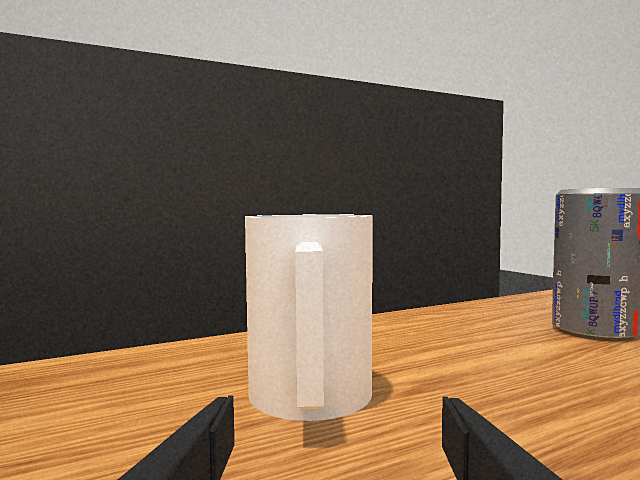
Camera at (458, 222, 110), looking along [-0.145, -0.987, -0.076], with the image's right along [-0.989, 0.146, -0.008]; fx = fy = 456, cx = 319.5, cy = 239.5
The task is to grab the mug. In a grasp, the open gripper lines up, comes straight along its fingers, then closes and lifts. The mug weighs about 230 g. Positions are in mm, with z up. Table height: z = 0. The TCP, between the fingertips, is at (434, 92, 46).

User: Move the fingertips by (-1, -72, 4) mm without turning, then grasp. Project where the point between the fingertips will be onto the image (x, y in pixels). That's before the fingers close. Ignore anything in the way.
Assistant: (311, 339)

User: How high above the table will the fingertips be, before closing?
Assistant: 50 mm

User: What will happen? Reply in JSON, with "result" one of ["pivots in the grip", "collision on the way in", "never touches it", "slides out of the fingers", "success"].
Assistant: {"result": "success"}

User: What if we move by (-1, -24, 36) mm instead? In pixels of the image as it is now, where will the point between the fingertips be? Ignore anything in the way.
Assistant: (327, 286)

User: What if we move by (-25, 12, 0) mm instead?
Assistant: (431, 434)
